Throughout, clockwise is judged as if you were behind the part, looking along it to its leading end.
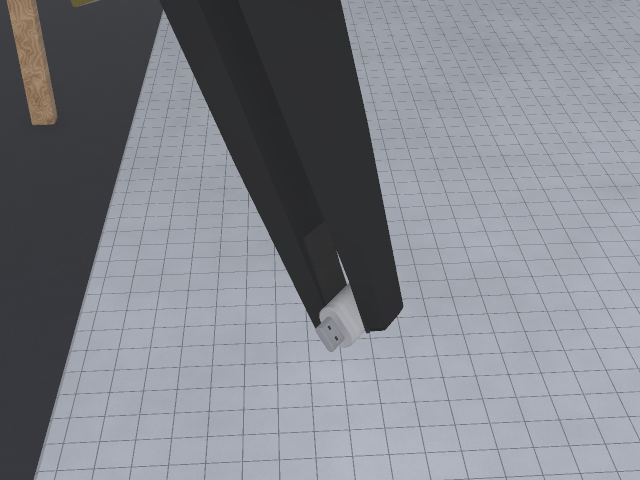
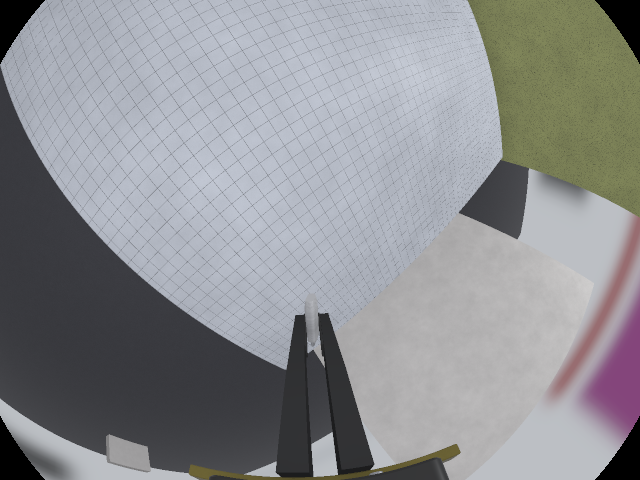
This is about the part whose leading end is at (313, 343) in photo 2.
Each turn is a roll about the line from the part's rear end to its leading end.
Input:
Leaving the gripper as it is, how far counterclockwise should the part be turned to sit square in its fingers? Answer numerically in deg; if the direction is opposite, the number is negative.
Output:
17.7
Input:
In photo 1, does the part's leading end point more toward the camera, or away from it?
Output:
Toward
